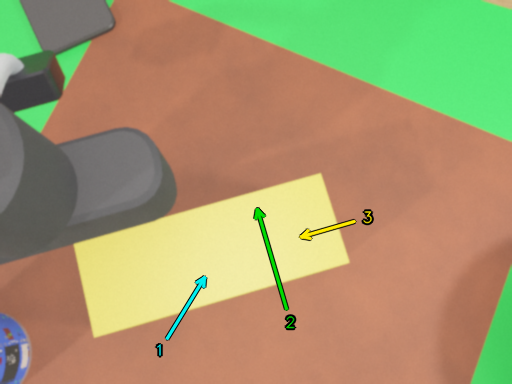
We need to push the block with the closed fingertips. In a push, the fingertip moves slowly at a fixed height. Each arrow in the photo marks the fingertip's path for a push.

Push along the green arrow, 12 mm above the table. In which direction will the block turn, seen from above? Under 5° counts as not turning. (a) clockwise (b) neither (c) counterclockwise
c
